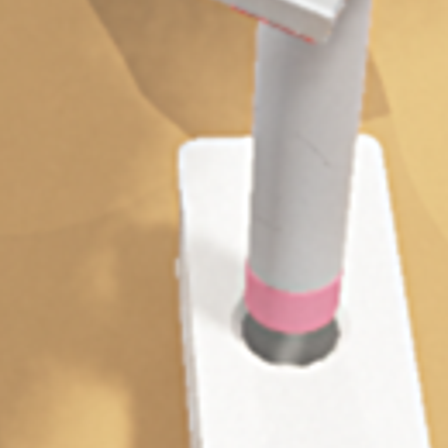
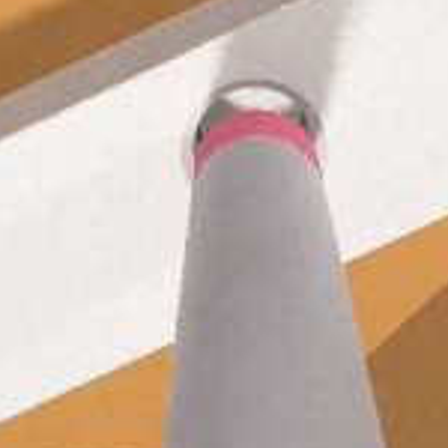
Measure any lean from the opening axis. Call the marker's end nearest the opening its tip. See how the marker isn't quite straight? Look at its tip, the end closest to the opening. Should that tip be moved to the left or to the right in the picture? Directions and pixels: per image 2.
Left
